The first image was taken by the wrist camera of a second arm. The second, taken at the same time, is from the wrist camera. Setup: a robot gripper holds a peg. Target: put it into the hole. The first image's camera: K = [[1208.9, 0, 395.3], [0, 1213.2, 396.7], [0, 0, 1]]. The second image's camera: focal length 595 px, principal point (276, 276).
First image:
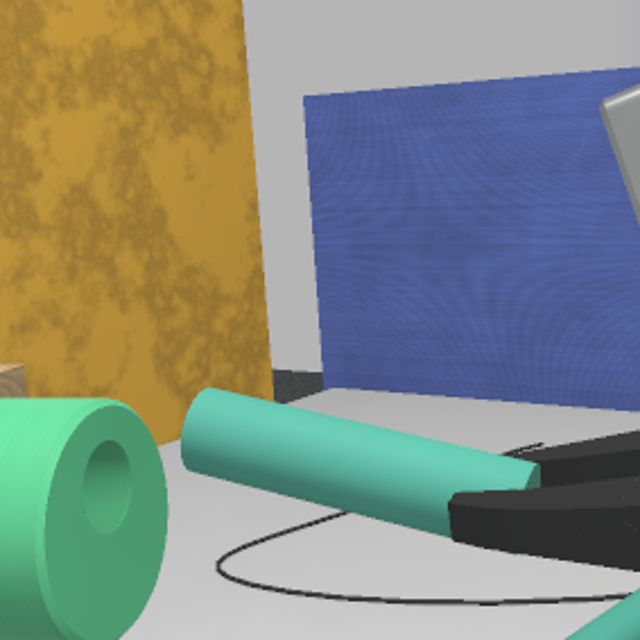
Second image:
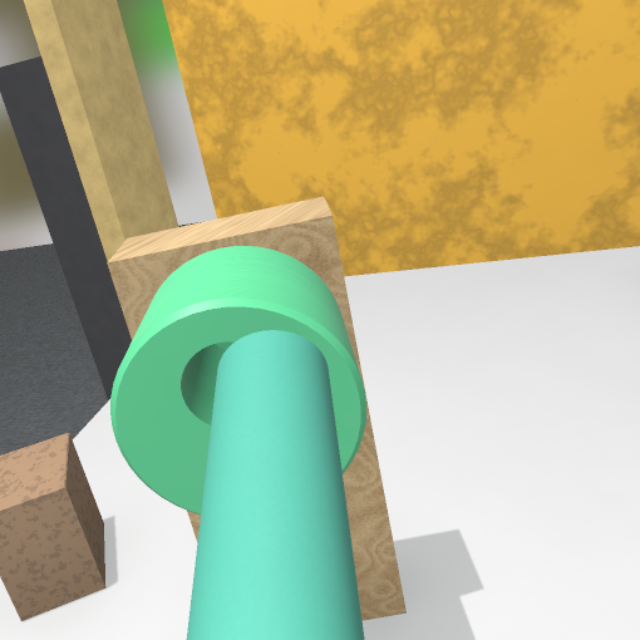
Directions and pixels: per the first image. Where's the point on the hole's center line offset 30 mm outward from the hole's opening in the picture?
(215, 490)
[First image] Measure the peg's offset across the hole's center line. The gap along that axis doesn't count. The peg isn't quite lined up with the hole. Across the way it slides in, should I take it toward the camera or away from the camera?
toward
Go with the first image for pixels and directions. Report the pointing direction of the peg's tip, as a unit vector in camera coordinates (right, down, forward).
[-0.93, -0.21, 0.30]
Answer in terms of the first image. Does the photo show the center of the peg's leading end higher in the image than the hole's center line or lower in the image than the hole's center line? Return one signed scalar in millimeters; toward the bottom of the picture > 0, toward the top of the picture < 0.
-15.2
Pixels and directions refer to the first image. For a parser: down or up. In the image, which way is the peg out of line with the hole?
up
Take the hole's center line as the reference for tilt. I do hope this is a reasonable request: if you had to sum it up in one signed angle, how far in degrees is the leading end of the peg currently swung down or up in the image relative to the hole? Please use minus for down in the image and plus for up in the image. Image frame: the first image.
+12°
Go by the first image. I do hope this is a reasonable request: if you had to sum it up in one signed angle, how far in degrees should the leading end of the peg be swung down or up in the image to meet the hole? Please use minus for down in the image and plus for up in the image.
-12°
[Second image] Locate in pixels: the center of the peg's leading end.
(272, 375)
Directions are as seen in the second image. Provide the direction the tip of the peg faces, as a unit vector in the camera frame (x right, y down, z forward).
[-0.01, -0.51, 0.86]
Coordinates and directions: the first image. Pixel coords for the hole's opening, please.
(108, 487)
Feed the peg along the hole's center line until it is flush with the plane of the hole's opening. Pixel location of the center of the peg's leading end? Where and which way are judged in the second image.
(271, 331)
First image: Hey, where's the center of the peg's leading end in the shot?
(202, 429)
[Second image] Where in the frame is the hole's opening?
(230, 386)
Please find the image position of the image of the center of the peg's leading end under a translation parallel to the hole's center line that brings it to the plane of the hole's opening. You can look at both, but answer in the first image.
(128, 428)
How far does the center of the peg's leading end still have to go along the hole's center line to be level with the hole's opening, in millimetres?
21.4 mm
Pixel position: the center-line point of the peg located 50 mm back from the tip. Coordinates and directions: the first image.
(382, 473)
